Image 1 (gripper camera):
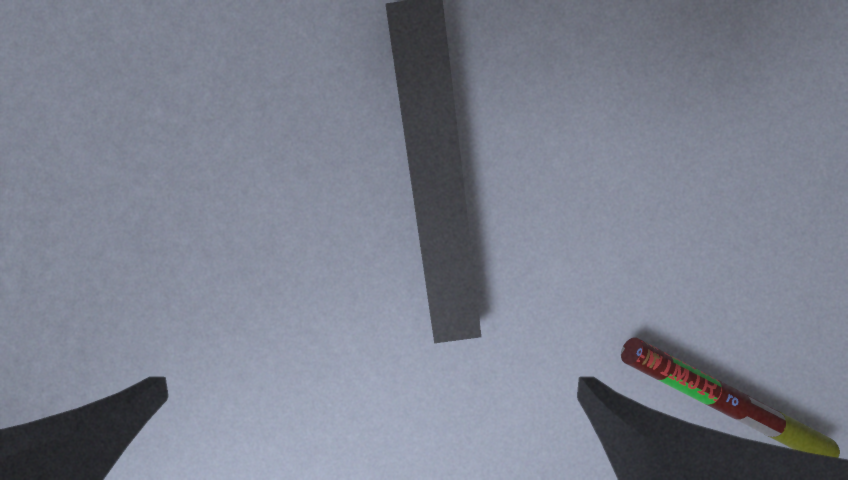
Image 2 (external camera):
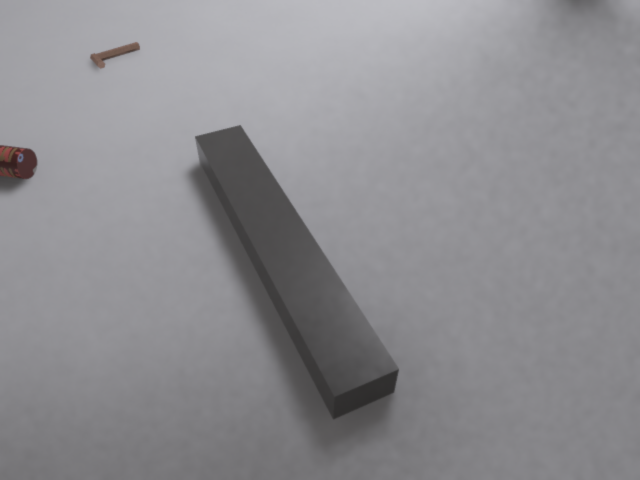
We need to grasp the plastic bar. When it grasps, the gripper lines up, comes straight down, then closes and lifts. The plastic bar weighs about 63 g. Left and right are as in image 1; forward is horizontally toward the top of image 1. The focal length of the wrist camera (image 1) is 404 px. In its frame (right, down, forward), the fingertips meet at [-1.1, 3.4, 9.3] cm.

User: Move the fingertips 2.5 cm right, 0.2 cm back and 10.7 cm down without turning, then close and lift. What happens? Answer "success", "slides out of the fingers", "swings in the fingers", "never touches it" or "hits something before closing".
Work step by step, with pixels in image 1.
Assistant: Open fingertips: [352, 264] and [544, 265]
Their height above the table: 2.5 cm
Way in: clear.
Between the pads: nothing. They close 0.8 cm short of it.
Answer: never touches it

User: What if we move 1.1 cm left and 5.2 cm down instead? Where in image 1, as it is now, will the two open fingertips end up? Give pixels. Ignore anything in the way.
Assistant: [225, 302] and [491, 303]

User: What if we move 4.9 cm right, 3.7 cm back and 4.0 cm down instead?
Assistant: [394, 413] and [663, 413]
